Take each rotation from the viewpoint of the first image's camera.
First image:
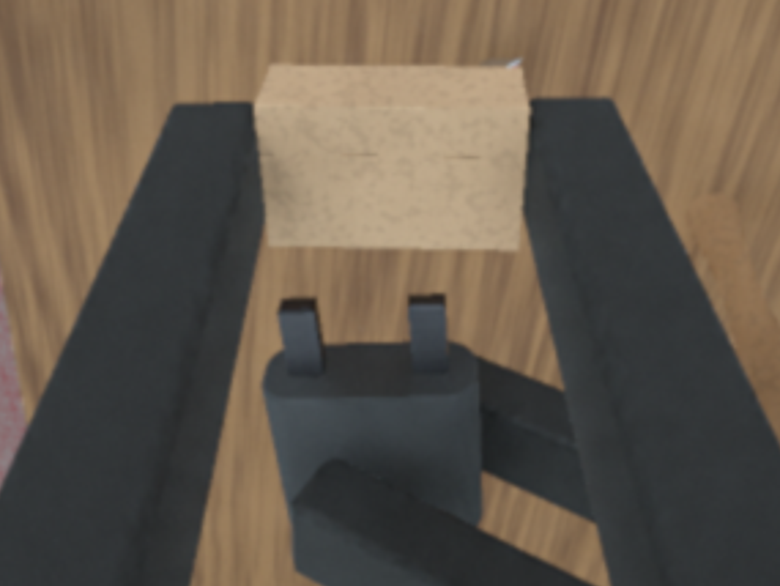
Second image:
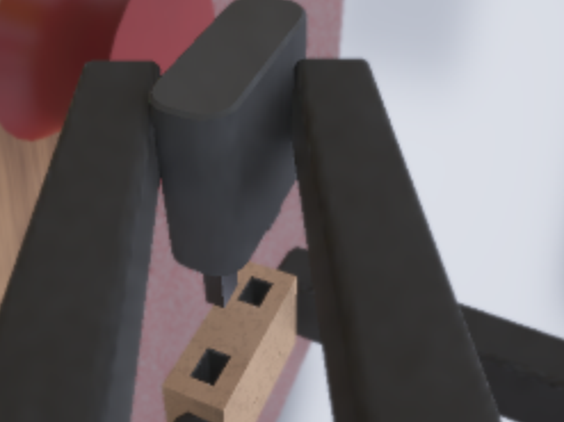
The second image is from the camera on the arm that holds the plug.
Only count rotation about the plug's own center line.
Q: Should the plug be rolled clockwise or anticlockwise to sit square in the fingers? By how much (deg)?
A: 26° clockwise
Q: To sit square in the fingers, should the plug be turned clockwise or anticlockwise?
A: clockwise
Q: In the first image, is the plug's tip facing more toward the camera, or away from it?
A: toward
